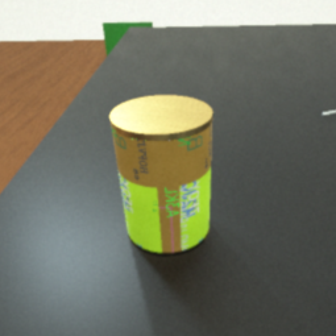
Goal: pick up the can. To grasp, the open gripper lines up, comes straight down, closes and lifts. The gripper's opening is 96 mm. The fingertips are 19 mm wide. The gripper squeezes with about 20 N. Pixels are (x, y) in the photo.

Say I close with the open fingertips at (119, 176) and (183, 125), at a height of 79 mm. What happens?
It's held firmly, and lifts cleanly.
